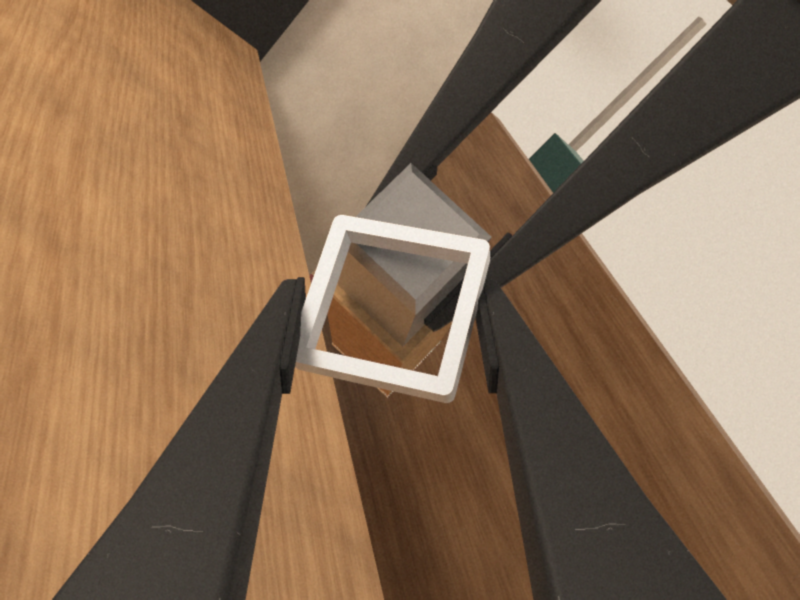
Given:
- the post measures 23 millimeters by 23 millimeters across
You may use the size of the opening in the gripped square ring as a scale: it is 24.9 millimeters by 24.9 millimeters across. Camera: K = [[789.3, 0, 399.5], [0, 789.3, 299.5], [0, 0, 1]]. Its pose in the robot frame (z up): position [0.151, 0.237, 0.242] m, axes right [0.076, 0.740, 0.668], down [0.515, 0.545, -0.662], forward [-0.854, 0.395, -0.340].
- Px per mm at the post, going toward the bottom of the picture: 4.7
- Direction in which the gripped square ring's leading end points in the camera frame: [0.14, 0.41, 0.90]
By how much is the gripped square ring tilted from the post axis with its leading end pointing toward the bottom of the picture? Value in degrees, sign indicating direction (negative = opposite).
12
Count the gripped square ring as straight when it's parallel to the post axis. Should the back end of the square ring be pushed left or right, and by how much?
Right, 11°
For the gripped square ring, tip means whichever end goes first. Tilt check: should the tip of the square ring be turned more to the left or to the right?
left
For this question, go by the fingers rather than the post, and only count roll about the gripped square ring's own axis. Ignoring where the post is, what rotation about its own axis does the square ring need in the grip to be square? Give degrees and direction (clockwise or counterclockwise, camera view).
16° counterclockwise
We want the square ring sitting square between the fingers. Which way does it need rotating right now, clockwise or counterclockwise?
It needs rotating counterclockwise, by 16°.
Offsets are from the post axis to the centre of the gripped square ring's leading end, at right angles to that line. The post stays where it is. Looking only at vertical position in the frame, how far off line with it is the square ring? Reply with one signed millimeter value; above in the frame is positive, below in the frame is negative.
-17.1 mm
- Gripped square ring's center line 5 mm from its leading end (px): (389, 299)
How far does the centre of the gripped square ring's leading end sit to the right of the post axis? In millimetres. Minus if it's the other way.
-4.4
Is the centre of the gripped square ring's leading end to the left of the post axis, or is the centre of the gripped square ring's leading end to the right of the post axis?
Left
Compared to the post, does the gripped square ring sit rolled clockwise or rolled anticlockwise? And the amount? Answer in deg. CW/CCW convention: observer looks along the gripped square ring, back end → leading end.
Anticlockwise, 29°
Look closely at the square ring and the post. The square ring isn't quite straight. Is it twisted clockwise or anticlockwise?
anticlockwise
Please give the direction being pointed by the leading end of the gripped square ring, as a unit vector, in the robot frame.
[-0.55, 0.68, -0.49]
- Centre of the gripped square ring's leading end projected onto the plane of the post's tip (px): (391, 317)
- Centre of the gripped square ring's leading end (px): (393, 310)
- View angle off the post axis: 17°
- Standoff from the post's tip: 6.8 mm
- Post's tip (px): (413, 234)
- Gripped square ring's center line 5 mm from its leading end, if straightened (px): (394, 305)
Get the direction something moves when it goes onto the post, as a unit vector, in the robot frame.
[-0.73, 0.46, -0.51]
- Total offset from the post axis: 17.6 mm
